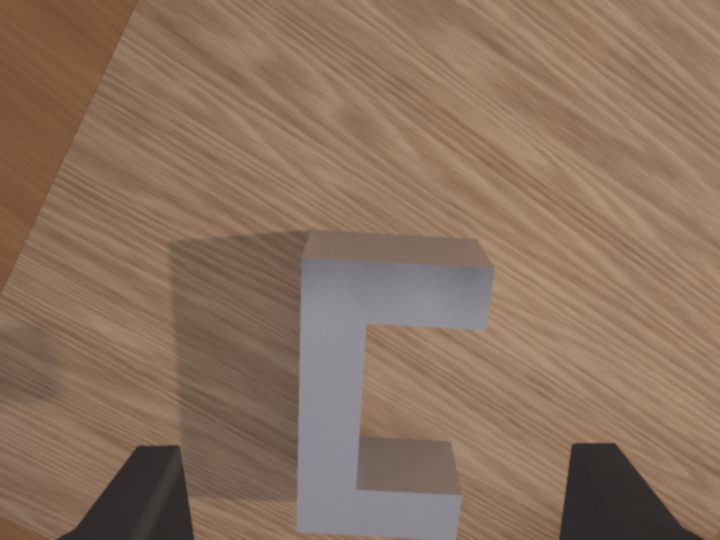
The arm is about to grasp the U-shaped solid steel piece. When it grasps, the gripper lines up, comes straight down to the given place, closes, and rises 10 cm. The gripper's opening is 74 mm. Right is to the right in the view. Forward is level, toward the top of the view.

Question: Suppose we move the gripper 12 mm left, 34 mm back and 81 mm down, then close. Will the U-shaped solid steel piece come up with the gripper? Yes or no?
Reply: Yes
